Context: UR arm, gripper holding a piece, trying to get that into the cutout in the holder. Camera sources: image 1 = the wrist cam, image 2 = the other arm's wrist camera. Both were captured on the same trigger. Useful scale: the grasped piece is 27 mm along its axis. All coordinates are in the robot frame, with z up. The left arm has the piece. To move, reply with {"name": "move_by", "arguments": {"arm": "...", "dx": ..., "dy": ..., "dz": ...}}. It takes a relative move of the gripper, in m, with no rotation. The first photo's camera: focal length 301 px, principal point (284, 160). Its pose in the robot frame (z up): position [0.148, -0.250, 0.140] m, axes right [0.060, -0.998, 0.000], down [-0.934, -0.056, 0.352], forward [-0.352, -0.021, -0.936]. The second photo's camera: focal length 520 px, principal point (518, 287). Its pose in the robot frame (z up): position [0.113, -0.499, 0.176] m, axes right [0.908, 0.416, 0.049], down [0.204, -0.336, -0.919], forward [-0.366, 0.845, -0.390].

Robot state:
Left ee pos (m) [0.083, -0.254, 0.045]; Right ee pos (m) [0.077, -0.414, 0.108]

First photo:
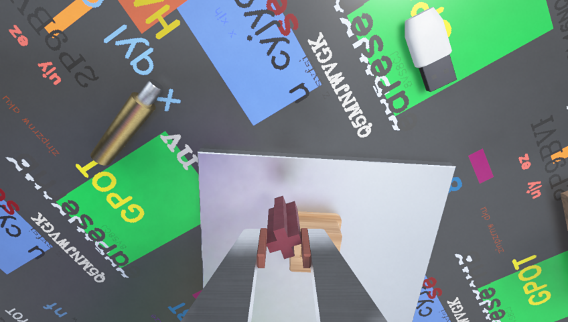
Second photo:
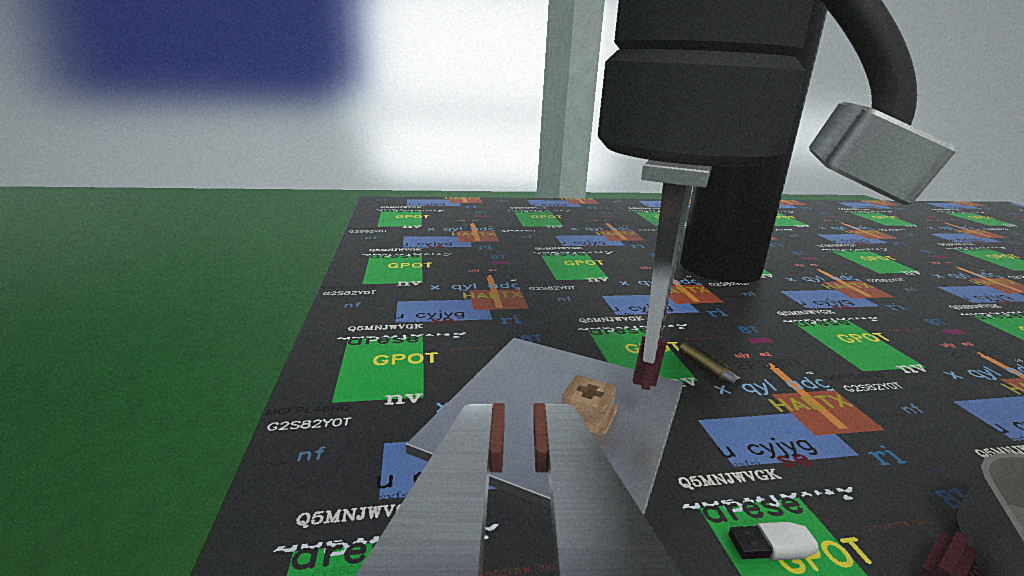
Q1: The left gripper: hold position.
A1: {"name": "move_by", "arguments": {"arm": "left", "dx": 0.000, "dy": 0.000, "dz": 0.000}}
